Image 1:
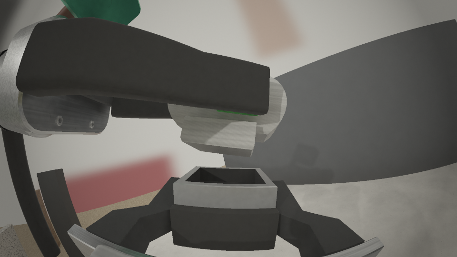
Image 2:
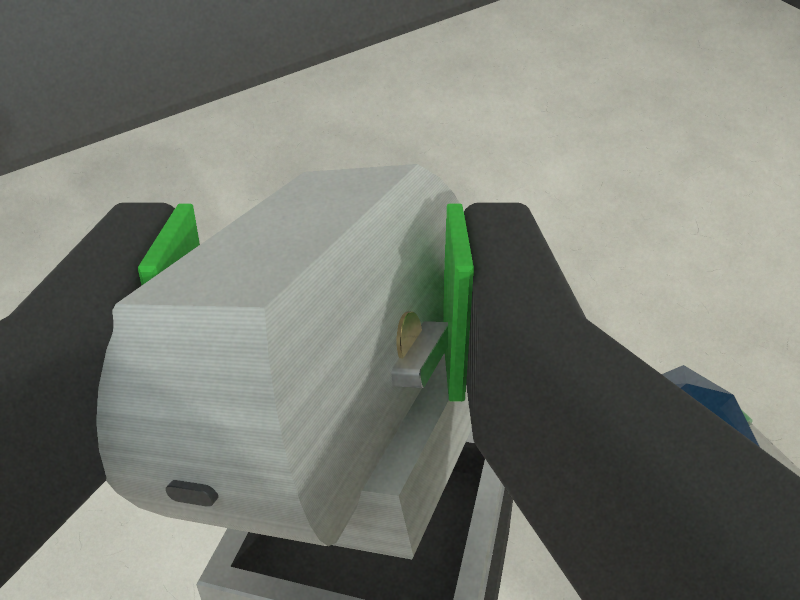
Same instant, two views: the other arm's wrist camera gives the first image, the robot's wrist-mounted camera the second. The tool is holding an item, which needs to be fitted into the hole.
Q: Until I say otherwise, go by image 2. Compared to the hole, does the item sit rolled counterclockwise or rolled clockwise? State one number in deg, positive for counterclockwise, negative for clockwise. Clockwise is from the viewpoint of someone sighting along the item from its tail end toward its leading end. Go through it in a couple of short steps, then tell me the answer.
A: Across its leading end, its midline runs from [271, 455] to [449, 477]
Matched to the hole, that would run from [267, 461] to [452, 470]
So it's rolled about 6° clockwise
=> -6
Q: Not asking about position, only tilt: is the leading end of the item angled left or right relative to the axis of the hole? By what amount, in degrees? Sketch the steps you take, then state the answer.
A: Leading end at [355, 465]
30 mm back along its center line: [306, 287]
If it were straight, that would be at [342, 303]
The difference has a component of 36.3 px left
At about 7.87 px/mm, that's 36.3 / 7.87 = 4.6 mm
Its tail end leans asin(4.6 / 30) = 9° that way, so its leading end points right
=> 9° right
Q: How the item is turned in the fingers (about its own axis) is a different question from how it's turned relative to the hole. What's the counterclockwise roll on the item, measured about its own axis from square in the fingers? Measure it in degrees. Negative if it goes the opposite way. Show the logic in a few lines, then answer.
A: Across its leading end, its midline runs from [271, 455] to [449, 477]
Square in the fingers, that would run from [258, 479] to [454, 450]
So it's rolled about 22° clockwise
=> -22
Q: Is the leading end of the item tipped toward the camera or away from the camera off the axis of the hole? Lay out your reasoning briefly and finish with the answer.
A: If it were straight, the item would be seen about 41° from end-on
It's seen about 52° from end-on
Its tail end leans 52 - 41 = 11° away from the camera, so its leading end points toward the camera
=> toward
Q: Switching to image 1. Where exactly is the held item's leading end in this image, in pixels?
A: [220, 150]
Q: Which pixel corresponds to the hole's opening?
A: [226, 174]
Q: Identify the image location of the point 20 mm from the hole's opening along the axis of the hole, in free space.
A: [227, 134]
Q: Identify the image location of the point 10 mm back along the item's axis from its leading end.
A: [223, 131]
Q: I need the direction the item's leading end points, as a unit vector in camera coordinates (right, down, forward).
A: [-0.13, 0.96, -0.26]
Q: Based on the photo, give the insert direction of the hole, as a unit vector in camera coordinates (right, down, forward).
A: [-0.02, 1.00, -0.06]
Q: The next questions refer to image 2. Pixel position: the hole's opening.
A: [369, 501]
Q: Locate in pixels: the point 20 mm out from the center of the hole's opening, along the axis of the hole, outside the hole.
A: [364, 412]
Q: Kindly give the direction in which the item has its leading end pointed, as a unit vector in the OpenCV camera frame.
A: [0.18, 0.88, 0.44]
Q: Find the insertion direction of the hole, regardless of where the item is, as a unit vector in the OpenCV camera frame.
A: [0.02, 0.81, 0.58]
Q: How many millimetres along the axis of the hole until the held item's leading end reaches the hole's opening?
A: 11.9 mm
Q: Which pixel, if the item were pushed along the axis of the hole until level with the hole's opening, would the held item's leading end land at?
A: [359, 515]
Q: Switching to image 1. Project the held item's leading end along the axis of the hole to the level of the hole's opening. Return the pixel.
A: [220, 174]
